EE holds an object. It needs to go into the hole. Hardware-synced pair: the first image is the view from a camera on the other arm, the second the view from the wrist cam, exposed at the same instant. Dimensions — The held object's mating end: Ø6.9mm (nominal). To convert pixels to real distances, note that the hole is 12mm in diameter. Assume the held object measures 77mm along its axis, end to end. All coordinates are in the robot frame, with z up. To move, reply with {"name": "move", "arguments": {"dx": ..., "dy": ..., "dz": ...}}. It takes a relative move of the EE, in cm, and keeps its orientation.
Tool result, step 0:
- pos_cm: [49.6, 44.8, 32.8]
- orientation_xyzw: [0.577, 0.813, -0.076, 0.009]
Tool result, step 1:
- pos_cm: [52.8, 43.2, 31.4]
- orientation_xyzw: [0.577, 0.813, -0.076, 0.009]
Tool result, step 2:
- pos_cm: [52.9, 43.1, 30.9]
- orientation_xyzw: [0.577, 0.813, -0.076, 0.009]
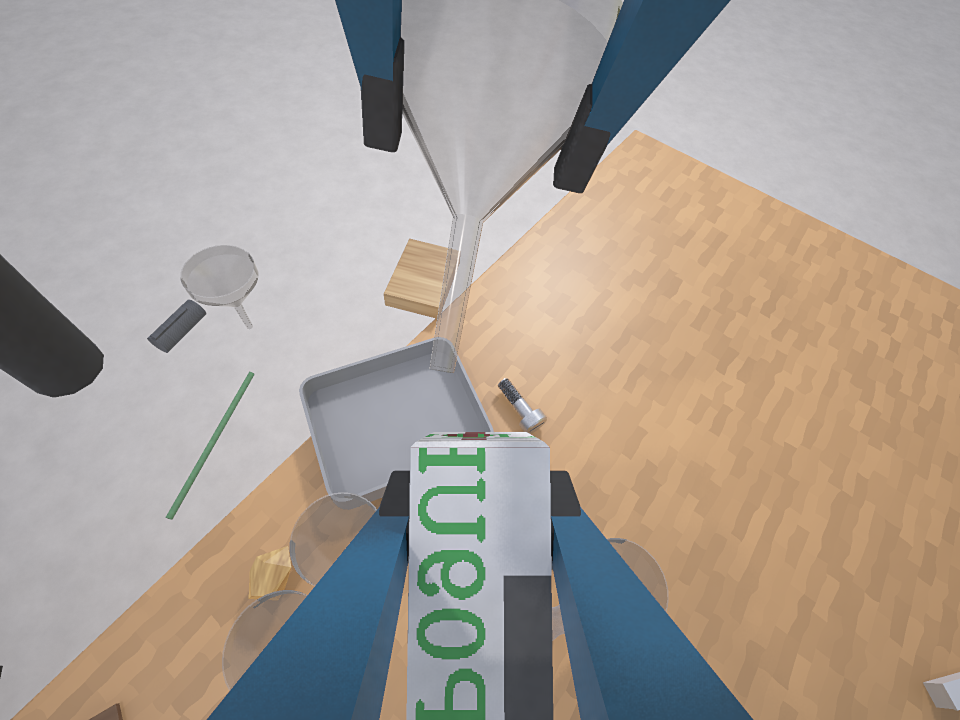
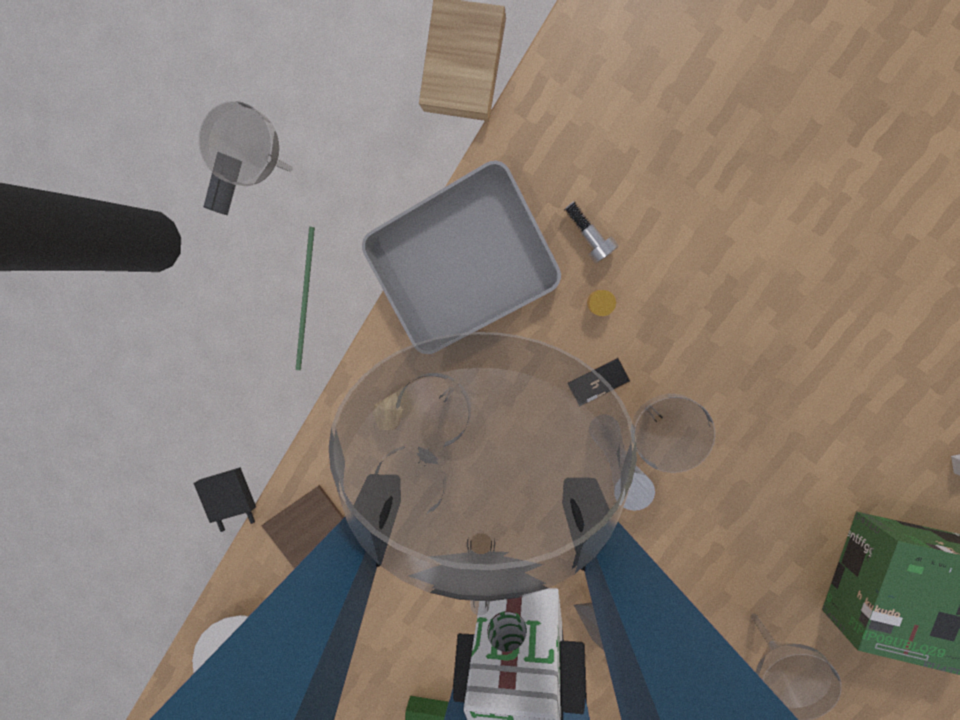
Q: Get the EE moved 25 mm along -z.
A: {"name": "move", "arguments": {"dx": 0.0, "dy": 0.0, "dz": -2.5}}
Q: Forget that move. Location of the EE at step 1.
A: [52.8, 43.2, 31.4]
